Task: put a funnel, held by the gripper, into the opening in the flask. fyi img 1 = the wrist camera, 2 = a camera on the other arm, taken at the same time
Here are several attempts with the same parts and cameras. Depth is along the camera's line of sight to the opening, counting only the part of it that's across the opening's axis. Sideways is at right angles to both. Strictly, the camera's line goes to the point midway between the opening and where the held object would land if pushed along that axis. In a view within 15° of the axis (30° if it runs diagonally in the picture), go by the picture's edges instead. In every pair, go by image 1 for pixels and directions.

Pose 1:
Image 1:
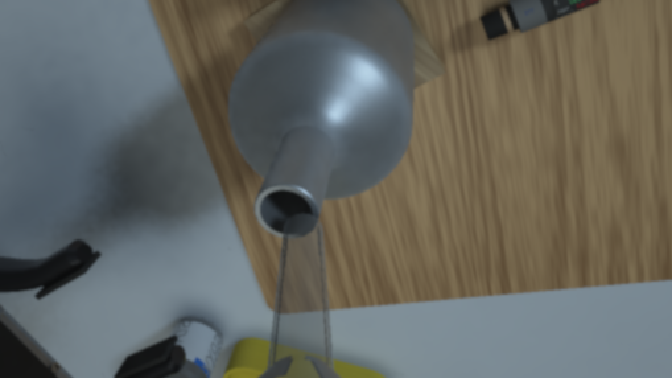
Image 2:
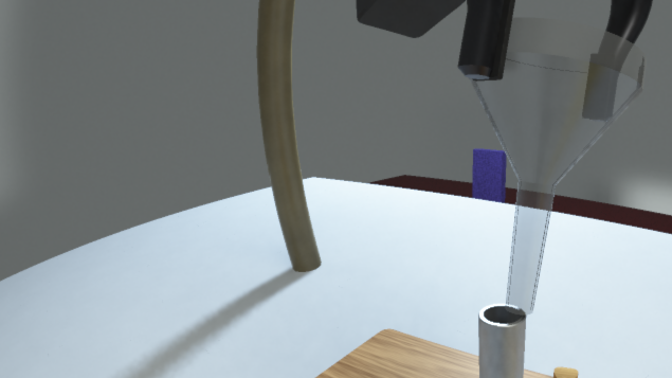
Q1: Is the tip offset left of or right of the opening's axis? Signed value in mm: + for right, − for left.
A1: +5
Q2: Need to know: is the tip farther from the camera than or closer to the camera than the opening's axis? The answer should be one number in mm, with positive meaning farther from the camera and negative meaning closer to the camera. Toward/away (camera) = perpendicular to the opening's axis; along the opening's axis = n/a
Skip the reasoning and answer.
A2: +2
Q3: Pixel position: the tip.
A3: [303, 229]
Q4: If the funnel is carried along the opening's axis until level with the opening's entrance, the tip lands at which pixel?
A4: [304, 226]

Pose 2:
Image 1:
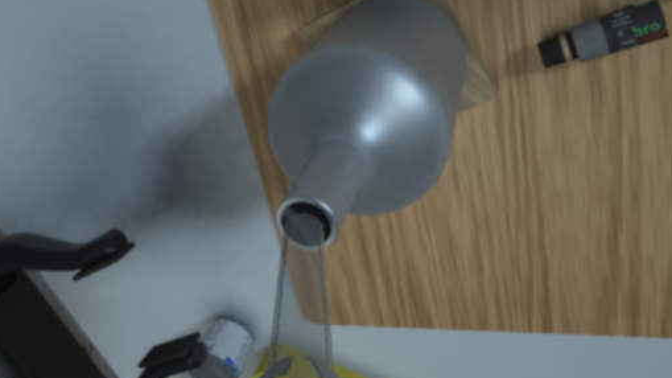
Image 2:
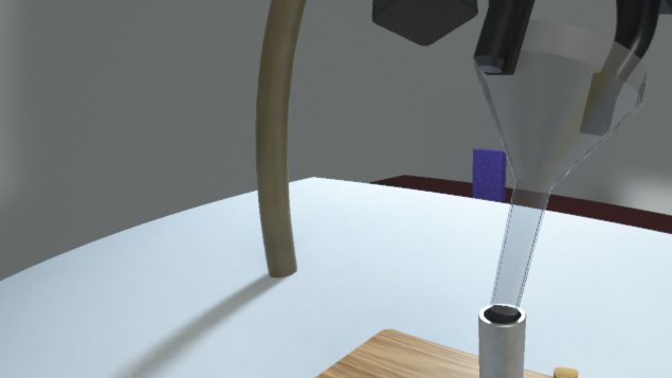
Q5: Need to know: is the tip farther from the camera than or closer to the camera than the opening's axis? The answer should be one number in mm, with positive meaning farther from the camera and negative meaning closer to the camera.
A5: 0
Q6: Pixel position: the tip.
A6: [303, 229]
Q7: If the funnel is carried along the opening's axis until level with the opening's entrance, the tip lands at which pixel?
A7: [305, 226]
